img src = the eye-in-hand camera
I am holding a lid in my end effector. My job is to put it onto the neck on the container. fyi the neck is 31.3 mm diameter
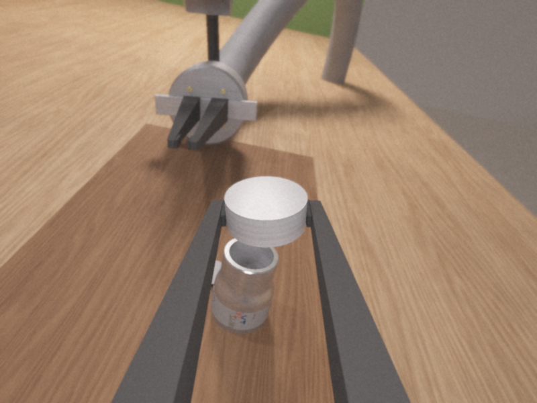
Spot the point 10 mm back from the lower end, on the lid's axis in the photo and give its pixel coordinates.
(266, 204)
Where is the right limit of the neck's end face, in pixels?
(277, 259)
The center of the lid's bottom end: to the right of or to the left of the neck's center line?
Right
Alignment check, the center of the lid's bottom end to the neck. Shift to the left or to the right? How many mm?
Left, 3.8 mm
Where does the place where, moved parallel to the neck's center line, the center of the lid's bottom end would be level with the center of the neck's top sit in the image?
(253, 275)
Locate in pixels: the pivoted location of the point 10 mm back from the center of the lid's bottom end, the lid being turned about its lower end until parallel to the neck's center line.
(270, 205)
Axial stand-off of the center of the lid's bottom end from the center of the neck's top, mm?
34.3 mm
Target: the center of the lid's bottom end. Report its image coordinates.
(266, 222)
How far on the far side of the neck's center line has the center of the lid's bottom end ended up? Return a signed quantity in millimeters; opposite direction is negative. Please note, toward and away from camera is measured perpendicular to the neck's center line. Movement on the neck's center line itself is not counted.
-16.7
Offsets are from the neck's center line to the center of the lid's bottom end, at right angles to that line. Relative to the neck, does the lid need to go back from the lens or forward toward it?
Back from the lens, 16.7 mm.
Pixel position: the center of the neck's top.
(251, 253)
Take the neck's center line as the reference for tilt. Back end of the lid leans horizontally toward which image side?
Left
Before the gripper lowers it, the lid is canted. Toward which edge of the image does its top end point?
Left
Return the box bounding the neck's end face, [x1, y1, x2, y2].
[225, 236, 277, 272]
